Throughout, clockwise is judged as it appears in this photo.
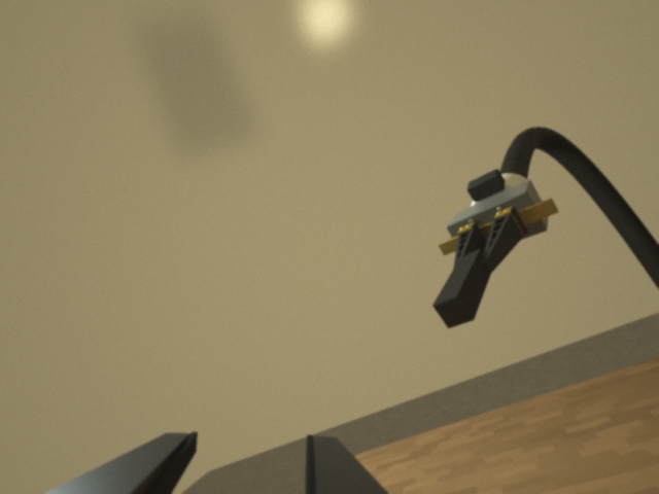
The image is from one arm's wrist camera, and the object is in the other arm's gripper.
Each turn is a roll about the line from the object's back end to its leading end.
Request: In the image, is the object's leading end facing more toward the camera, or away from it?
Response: toward
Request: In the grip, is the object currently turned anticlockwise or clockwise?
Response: anticlockwise
